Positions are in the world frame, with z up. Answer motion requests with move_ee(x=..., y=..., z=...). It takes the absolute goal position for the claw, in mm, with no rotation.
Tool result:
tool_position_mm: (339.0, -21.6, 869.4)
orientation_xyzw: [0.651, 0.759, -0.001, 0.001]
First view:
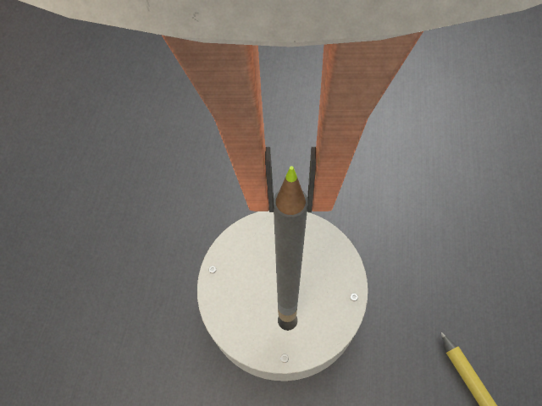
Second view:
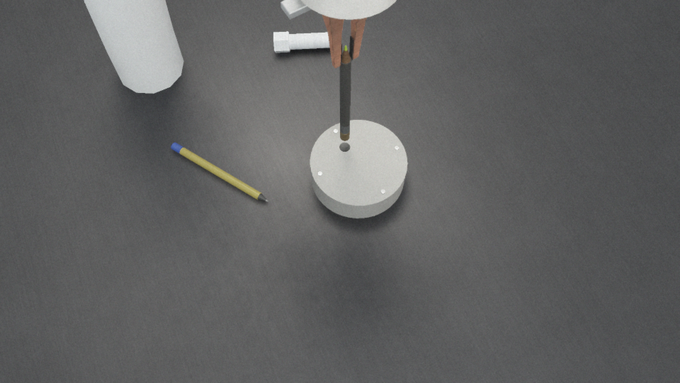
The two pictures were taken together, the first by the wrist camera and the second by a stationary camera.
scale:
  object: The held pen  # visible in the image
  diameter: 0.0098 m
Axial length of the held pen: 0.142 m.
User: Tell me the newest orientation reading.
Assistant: [0.651, 0.759, -0.001, 0.001]
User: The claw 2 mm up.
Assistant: move_ee(x=339.0, y=-21.6, z=871.4)
